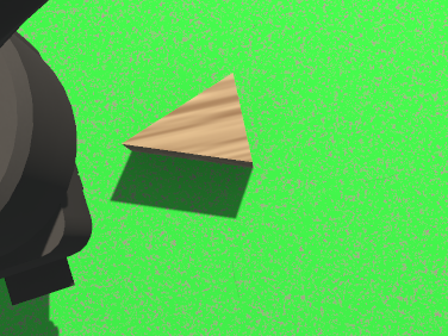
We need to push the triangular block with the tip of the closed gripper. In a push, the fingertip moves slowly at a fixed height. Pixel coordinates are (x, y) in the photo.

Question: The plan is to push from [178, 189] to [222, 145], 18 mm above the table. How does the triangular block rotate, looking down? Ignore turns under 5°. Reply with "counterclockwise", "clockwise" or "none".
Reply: counterclockwise
